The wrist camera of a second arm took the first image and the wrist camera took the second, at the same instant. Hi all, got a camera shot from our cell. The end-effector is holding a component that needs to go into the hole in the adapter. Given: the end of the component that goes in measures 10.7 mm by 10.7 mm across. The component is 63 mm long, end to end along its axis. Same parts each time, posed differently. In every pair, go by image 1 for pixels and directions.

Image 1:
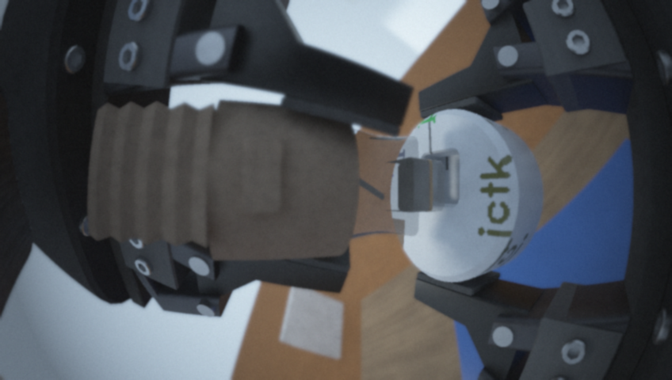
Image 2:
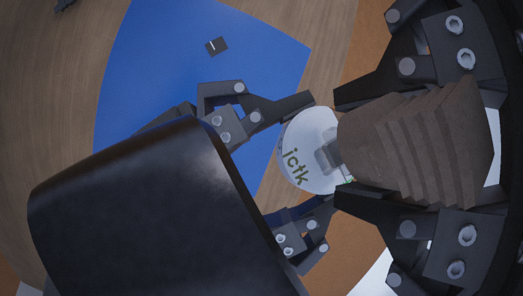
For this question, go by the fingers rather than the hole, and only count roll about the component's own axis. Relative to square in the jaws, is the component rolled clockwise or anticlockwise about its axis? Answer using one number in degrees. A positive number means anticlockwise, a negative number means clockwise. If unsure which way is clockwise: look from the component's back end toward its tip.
+29

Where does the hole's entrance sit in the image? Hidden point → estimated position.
x=438, y=178

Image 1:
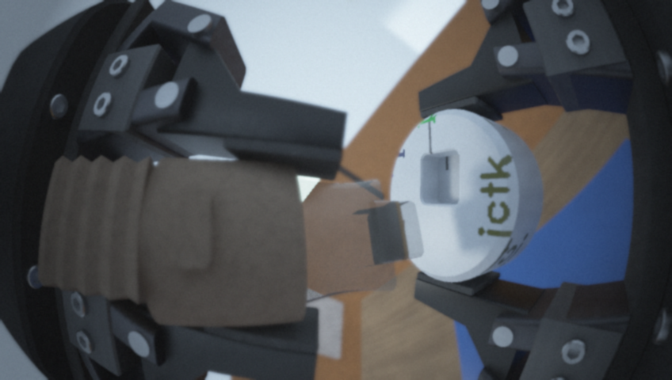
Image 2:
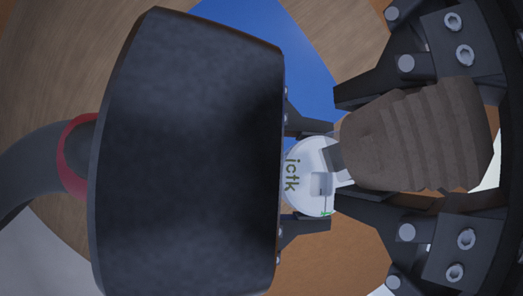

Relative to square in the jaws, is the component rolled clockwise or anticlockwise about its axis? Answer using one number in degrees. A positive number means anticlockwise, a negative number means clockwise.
+16

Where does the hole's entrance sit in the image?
x=438, y=178
